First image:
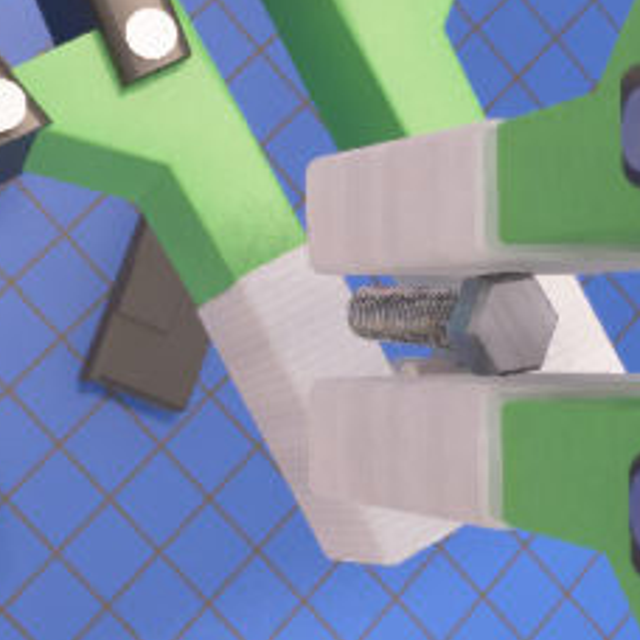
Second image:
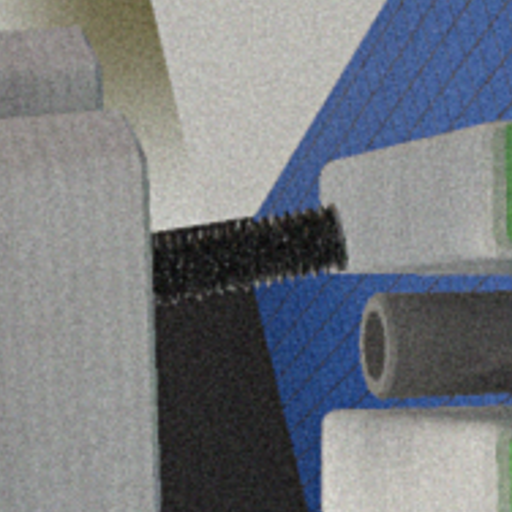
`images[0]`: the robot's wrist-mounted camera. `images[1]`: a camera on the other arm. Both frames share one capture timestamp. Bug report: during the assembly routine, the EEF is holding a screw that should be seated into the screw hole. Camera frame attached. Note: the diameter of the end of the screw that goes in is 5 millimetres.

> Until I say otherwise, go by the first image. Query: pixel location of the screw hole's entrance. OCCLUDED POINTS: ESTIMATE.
(486, 419)
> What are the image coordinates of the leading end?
(368, 312)
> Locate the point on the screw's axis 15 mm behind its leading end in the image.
(464, 320)
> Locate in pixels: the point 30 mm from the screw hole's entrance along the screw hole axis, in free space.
(627, 434)
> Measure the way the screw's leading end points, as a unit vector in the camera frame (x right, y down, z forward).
[-0.53, 0.00, 0.85]
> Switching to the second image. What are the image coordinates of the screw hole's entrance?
(374, 346)
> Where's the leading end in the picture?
(340, 236)
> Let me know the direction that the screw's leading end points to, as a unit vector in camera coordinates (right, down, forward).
[0.96, -0.19, 0.20]
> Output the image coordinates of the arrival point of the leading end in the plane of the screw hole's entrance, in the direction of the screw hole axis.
(437, 235)
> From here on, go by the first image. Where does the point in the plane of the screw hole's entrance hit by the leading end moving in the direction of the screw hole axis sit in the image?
(344, 313)
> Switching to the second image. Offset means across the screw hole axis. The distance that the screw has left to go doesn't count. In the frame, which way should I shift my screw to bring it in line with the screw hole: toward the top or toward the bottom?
bottom
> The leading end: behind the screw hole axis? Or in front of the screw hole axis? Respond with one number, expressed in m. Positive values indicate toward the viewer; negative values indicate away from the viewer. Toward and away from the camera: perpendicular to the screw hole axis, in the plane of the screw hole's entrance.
+0.015
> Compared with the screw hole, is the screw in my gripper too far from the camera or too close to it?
It's too close to the camera.
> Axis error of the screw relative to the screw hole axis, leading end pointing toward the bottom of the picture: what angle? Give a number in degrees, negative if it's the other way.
-10
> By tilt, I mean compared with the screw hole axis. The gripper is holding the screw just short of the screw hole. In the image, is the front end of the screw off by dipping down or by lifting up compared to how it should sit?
up
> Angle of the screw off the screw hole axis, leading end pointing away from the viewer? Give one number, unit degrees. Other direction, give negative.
-9
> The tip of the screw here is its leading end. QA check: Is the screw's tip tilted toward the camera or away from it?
The tip is tilted 9° toward the camera.
